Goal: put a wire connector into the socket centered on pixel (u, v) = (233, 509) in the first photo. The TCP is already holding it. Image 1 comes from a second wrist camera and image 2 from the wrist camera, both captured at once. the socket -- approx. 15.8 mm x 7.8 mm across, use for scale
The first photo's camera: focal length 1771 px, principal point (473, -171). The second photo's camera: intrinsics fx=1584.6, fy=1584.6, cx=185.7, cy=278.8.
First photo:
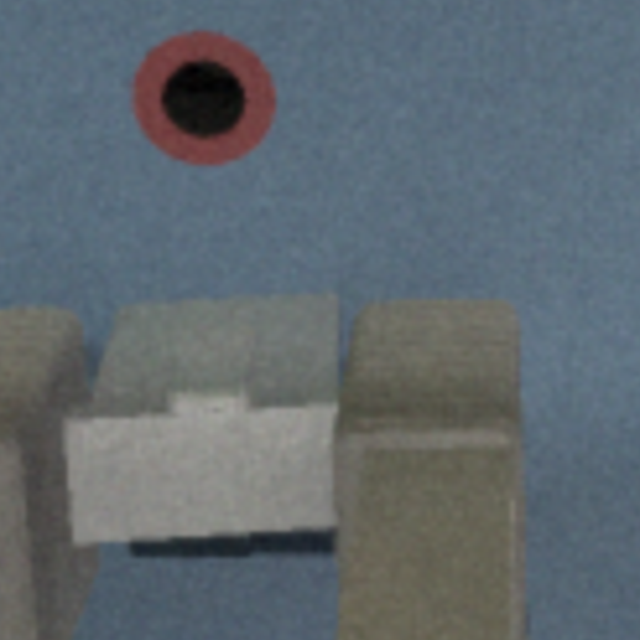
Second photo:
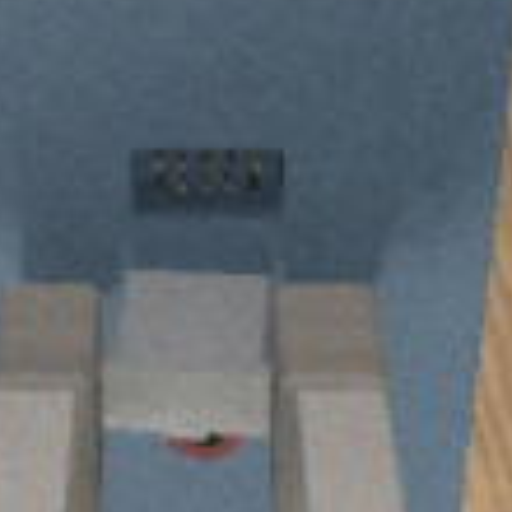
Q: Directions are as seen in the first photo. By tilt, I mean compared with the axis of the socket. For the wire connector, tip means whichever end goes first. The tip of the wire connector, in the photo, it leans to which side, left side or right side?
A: left
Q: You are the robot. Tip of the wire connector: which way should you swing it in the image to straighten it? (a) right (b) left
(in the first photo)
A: a
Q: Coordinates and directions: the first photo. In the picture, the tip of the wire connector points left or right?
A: left
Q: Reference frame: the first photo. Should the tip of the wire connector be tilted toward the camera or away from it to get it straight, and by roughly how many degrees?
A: Toward the camera, 6°
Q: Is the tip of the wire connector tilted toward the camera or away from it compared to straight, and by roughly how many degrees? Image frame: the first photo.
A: Away from the camera, 6°
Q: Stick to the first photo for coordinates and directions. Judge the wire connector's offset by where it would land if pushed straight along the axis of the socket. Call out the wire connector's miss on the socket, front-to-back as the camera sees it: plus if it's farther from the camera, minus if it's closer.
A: -13.4 mm
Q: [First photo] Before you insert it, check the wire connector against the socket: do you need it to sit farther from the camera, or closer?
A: Farther
